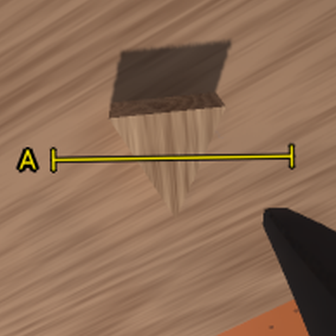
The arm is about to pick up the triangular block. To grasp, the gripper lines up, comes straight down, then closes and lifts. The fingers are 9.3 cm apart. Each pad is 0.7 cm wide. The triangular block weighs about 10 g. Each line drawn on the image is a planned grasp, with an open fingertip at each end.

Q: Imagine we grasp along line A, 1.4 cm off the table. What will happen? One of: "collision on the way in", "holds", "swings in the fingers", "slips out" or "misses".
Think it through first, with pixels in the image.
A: Open fingertips: [53, 159] and [291, 156]
Way in: clear.
The fingers overlap it by 0.4 cm from their tips.
Width at the pads: 2.6 cm
Once gripped, the pads press on it about 25° from head-on.
Weight: about 10 g
Center of mass: [167, 140], 0.5 cm horizontally from the middle of where it's gripped
The pads can hold that.
Answer: holds
